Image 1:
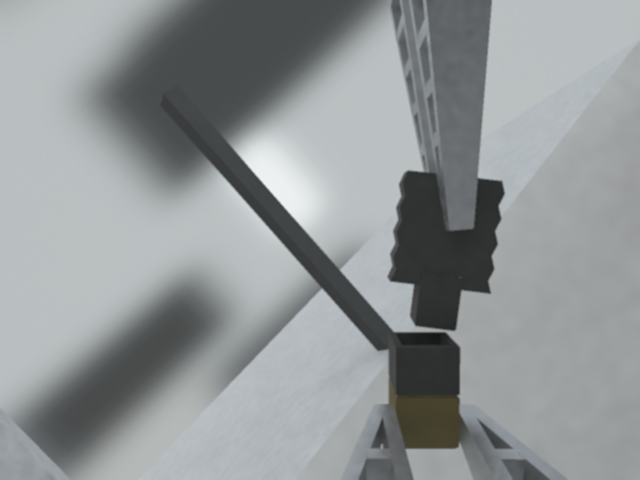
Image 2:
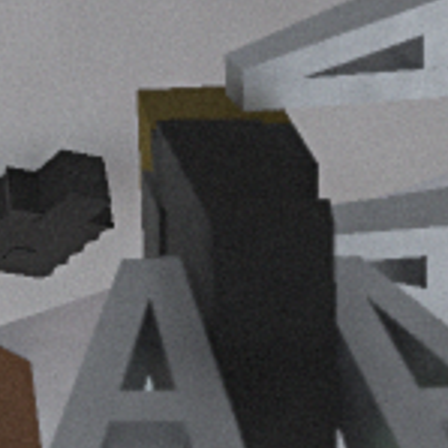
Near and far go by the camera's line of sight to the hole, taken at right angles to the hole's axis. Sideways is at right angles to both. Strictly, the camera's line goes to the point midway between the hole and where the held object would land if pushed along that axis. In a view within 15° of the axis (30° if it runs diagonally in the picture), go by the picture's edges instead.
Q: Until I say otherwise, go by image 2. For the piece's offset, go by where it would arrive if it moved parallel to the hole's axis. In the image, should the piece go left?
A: No

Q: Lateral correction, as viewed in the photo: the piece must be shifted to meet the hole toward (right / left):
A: Right

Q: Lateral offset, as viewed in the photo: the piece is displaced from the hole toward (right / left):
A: Left

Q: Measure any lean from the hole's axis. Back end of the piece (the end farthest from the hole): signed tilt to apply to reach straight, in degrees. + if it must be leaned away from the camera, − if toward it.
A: 6°

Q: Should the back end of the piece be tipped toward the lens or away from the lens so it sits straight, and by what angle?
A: Away from the lens, 6°

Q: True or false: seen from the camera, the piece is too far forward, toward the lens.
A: True

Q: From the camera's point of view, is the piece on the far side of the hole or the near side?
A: The near side

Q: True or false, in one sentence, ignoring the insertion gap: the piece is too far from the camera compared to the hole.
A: False, it is not too far from the camera.
